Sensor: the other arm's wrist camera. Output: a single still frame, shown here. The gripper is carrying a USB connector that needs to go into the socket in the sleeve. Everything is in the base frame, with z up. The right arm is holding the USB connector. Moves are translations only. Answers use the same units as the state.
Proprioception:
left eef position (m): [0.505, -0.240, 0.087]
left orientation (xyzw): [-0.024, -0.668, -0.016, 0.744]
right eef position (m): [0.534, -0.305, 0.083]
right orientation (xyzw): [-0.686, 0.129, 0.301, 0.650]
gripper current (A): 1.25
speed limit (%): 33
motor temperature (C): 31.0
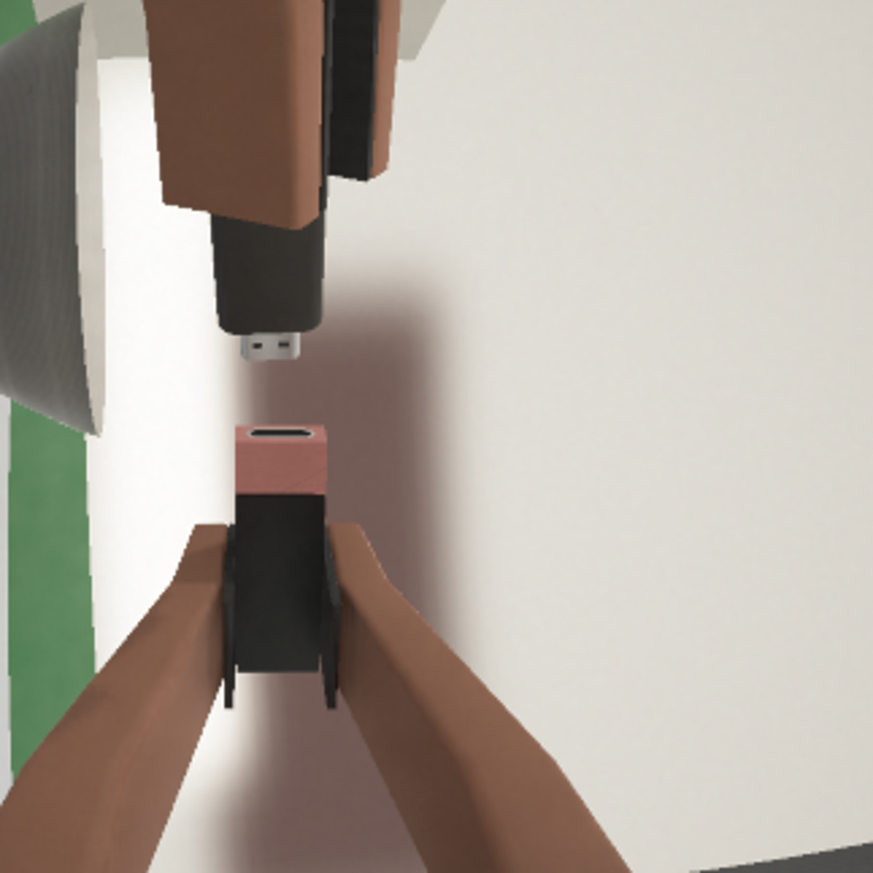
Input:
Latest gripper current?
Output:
1.25 A
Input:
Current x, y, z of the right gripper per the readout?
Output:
[0.534, -0.305, 0.083]
